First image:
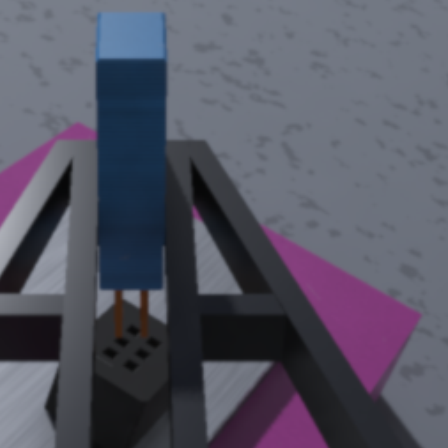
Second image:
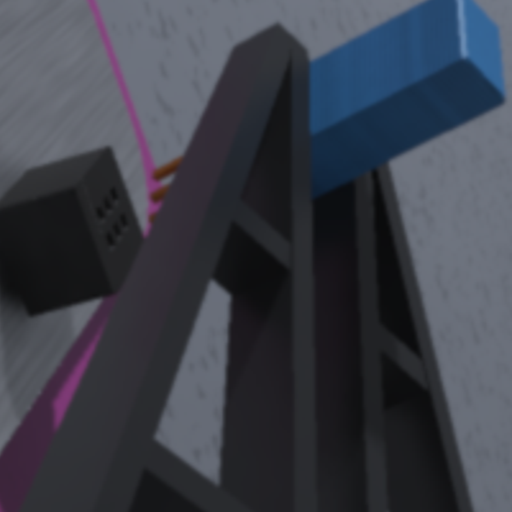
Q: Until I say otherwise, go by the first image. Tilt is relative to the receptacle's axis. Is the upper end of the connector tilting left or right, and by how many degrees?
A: Left, 15 degrees
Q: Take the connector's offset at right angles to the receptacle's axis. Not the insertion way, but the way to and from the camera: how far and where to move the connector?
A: 2 mm farther from the camera
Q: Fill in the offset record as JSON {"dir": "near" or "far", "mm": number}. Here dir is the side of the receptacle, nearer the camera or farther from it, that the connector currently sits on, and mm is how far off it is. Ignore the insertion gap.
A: {"dir": "near", "mm": 2}
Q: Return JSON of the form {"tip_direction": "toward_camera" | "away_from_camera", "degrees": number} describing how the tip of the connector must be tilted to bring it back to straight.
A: {"tip_direction": "toward_camera", "degrees": 6}
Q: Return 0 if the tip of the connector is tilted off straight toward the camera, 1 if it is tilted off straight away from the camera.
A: 1
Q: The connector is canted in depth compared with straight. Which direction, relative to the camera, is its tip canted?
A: Away from the camera
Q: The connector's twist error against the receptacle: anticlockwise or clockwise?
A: The twist error is anticlockwise.
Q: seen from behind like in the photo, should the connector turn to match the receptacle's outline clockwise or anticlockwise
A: clockwise
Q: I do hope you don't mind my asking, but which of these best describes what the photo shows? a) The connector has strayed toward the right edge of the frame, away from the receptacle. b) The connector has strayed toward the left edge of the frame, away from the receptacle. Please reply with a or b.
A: b
